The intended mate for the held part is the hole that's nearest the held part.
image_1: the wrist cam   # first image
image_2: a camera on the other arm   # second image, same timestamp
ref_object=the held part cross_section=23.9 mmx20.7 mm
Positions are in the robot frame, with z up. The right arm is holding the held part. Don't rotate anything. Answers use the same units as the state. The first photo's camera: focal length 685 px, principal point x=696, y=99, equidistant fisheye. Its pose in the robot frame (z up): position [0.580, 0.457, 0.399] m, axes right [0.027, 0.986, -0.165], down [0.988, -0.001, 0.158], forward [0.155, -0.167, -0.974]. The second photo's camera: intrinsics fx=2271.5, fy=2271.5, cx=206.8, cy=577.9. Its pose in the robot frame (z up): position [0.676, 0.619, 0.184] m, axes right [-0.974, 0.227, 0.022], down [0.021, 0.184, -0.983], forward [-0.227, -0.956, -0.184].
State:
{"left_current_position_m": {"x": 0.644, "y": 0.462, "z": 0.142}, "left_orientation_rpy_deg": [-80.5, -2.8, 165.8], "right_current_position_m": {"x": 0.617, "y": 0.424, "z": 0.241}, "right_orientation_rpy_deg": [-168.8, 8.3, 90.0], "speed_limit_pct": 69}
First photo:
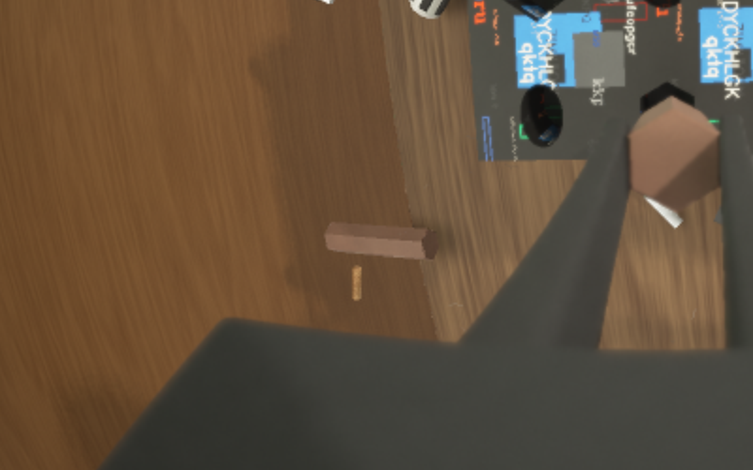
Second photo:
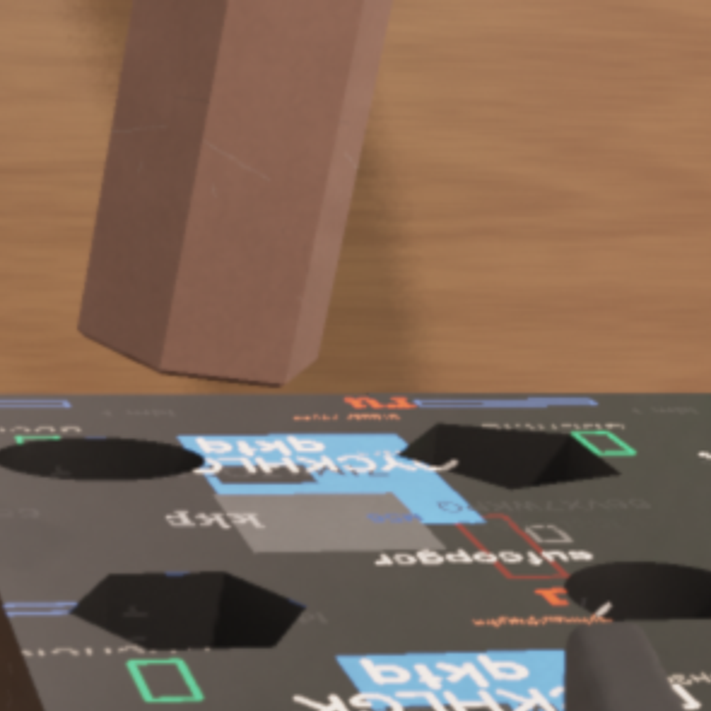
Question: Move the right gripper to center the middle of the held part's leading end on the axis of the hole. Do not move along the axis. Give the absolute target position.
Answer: {"x": 0.616, "y": 0.421, "z": 0.241}
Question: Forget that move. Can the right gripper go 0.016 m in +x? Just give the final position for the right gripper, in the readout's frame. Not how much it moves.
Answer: {"x": 0.633, "y": 0.424, "z": 0.241}
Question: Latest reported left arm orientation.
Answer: [-80.5, -2.8, 165.8]
